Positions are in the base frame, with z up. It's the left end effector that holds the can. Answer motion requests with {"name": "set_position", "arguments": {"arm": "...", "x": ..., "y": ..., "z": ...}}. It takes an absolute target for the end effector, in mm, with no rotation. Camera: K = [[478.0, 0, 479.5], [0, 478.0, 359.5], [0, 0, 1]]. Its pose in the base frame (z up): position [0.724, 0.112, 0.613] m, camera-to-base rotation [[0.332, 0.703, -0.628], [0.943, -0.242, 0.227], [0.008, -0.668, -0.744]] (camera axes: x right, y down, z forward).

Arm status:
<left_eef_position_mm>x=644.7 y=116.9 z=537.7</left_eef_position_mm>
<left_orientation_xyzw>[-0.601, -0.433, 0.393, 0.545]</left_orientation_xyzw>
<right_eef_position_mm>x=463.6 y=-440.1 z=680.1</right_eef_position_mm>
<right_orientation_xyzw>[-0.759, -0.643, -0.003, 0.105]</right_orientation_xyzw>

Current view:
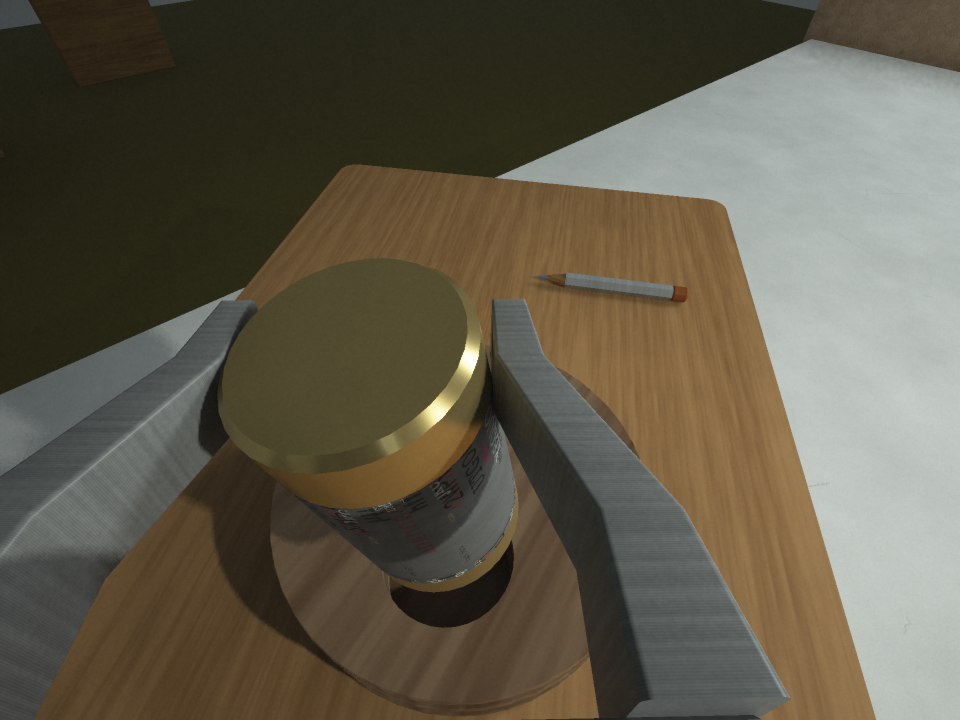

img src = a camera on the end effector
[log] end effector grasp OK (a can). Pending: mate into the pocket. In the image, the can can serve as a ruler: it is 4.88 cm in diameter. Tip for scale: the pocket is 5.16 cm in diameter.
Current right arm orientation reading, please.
[-0.759, -0.643, -0.003, 0.105]
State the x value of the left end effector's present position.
644.7
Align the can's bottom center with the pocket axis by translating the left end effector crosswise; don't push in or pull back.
{"name": "set_position", "arguments": {"arm": "left", "x": 642.2, "y": 117.7, "z": 537.7}}
